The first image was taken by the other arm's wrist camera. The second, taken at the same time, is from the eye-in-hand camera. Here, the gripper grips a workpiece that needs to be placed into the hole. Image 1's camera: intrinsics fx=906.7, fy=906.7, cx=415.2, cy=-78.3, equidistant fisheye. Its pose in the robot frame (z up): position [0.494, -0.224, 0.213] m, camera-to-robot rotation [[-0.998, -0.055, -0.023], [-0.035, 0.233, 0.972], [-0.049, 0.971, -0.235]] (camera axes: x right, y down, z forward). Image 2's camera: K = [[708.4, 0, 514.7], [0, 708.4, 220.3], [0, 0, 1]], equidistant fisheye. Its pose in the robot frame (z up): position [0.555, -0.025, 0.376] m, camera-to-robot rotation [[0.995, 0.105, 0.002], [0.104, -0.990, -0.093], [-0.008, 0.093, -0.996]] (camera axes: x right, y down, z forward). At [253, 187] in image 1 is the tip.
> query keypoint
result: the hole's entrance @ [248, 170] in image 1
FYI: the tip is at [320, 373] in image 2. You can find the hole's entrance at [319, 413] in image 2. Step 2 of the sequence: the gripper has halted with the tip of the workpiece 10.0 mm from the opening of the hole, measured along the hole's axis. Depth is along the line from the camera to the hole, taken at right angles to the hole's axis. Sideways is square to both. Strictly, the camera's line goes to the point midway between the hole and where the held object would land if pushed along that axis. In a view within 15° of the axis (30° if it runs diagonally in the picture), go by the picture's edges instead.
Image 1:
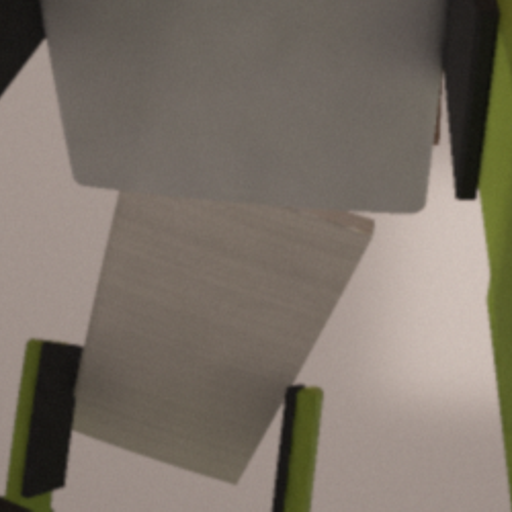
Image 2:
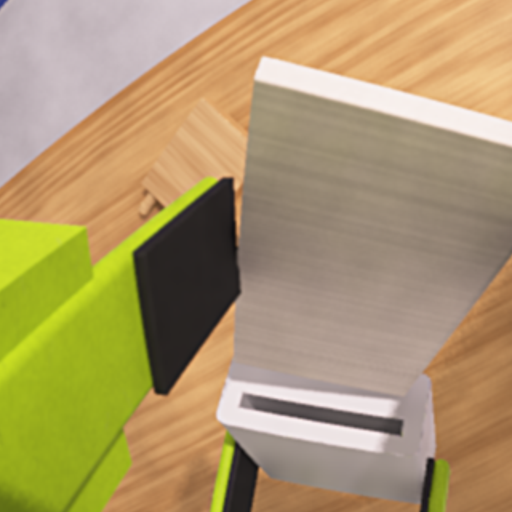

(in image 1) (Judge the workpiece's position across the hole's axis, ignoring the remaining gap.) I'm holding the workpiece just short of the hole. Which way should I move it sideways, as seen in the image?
Left.
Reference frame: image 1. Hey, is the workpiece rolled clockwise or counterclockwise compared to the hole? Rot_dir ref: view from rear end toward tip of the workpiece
Counterclockwise
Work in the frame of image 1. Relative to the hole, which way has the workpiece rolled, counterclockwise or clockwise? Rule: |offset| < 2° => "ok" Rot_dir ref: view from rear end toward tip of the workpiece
Counterclockwise
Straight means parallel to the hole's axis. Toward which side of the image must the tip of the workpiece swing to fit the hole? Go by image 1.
Left
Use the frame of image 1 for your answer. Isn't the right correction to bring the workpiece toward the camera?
Yes
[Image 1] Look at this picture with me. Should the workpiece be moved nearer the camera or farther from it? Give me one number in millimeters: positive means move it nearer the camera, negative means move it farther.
+6.7 mm
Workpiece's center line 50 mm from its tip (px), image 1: [190, 353]
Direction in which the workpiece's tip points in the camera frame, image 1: [0.36, -0.83, -0.42]
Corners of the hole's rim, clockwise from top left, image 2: [242, 391], [403, 419], [401, 435], [238, 407]
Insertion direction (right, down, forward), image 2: [-0.08, 0.58, 0.81]
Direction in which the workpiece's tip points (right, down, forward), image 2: [-0.36, 0.51, 0.78]
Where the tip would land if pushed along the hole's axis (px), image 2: [326, 389]
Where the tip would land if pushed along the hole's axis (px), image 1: [251, 140]
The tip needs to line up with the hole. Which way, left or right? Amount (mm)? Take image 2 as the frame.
Left, 4.3 mm
